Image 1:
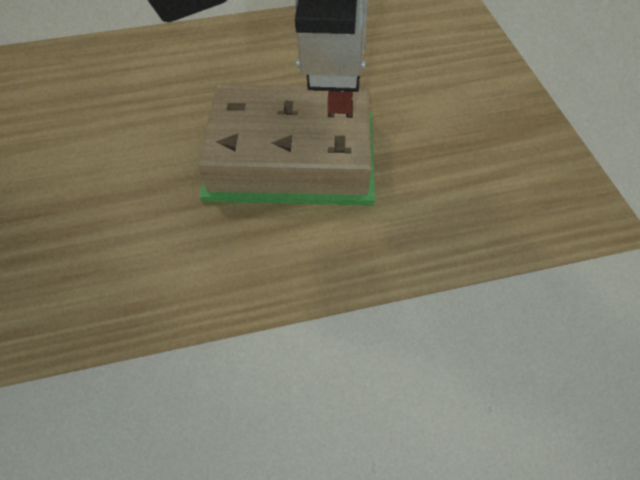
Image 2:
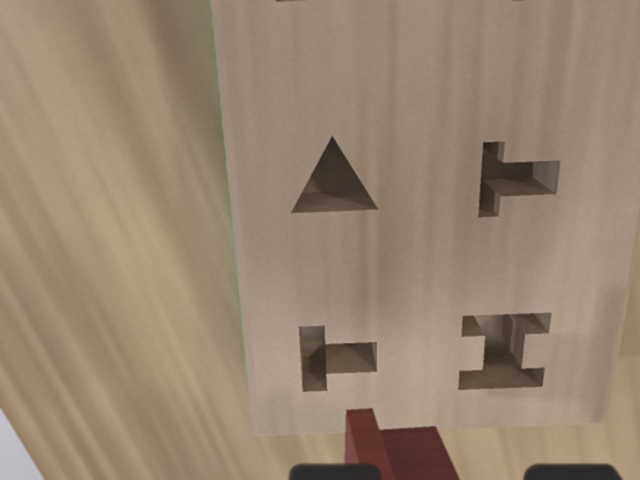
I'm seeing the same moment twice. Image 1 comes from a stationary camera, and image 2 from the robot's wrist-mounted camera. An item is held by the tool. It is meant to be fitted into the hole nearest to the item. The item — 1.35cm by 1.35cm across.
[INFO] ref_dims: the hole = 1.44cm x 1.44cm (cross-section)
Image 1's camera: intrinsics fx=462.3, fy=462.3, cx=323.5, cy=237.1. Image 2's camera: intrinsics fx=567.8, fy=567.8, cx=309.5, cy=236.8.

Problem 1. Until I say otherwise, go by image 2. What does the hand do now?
Swing the item's tail end 5.4° left, pivoting on its tip. Roll it 2.5° counterclockwise, as seen from its tail end. Shift the item 6.4 mm left. Then slide it straight in.
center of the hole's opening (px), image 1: (339, 144)
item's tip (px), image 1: (340, 106)
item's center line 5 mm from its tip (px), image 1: (340, 98)
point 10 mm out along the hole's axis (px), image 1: (340, 132)
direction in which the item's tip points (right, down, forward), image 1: [0.00, 0.61, 0.79]
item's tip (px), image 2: (389, 444)
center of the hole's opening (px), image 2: (338, 358)
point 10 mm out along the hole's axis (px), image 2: (341, 391)
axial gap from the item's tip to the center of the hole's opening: 23.8 mm
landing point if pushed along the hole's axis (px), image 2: (373, 355)
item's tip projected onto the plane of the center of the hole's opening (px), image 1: (339, 136)
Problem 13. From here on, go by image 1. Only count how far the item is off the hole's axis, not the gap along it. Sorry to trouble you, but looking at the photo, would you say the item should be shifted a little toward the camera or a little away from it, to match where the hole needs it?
toward
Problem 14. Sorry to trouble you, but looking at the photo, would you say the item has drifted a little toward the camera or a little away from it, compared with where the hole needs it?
away
